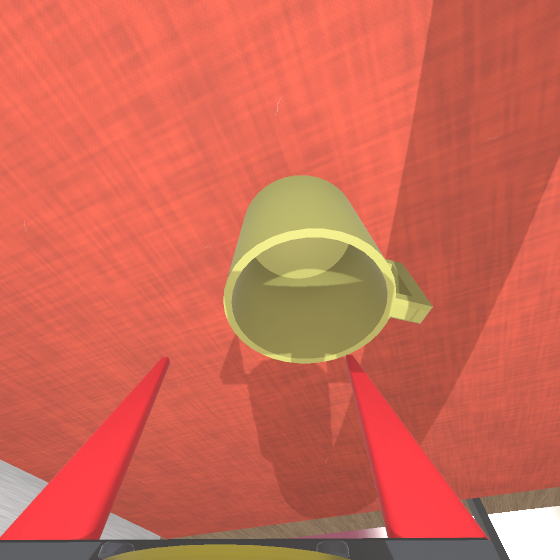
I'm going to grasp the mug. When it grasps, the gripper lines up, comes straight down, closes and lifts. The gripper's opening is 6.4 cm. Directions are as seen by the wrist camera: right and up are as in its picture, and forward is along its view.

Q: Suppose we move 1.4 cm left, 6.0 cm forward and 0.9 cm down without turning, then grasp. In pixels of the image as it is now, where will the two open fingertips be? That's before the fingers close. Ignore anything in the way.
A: (186, 345) and (297, 343)

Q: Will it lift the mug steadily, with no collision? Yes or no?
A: No

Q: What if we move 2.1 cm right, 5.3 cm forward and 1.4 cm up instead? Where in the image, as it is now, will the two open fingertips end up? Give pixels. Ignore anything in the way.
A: (244, 307) and (360, 305)

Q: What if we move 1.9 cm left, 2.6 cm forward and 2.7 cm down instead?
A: (150, 401) and (289, 400)

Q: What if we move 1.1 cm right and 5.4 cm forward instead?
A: (227, 332) and (342, 330)

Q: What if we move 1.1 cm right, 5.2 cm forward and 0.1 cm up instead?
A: (227, 330) and (343, 328)

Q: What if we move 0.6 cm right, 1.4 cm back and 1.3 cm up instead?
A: (170, 329) and (374, 326)

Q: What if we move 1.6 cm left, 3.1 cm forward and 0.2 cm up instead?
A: (161, 337) and (296, 335)

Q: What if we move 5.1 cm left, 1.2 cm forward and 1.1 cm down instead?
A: (55, 377) and (212, 375)

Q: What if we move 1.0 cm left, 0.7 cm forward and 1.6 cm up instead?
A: (150, 313) and (315, 310)
